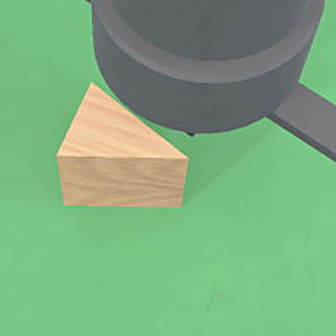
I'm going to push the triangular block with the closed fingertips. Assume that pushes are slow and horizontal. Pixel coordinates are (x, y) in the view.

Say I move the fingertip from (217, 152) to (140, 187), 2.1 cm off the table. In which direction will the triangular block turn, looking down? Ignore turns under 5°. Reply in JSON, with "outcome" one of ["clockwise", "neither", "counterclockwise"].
{"outcome": "clockwise"}
